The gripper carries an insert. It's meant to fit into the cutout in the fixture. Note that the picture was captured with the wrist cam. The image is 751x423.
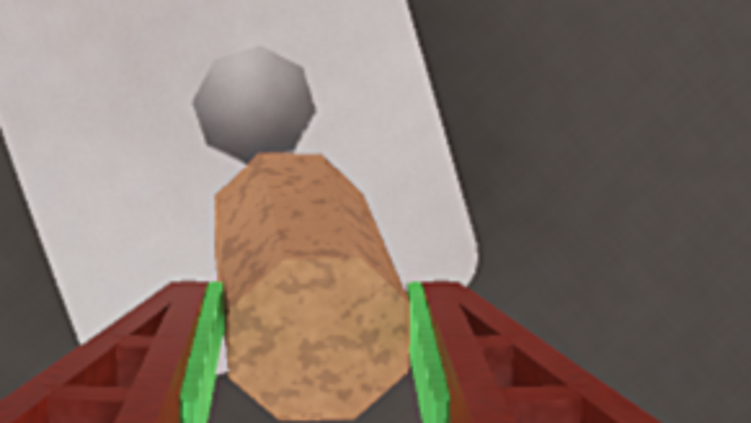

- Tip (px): (288, 223)
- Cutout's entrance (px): (254, 106)
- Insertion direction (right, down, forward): [-0.11, -0.07, 0.99]
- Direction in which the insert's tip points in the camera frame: [-0.11, -0.12, 0.99]
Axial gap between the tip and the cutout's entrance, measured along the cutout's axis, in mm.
Can't tell exactly when looking along the axis: probably 47 to 72 mm. A look from the side would help.
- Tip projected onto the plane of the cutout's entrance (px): (256, 113)
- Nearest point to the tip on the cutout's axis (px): (286, 214)
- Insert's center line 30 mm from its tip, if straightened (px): (313, 307)
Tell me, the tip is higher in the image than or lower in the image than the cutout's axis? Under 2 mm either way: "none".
none
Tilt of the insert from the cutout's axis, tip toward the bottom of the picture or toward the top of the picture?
Up
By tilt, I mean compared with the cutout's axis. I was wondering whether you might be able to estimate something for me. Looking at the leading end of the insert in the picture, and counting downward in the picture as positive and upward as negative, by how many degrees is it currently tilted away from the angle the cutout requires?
-2.5°
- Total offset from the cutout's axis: 1.3 mm
